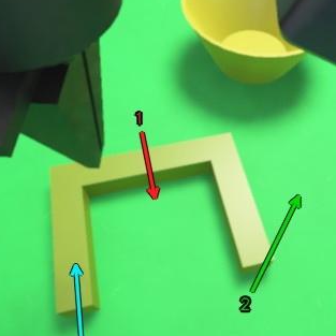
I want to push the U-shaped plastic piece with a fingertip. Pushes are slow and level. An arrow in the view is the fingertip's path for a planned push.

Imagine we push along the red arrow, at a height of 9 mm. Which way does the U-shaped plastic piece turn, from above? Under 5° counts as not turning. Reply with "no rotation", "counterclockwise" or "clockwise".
no rotation
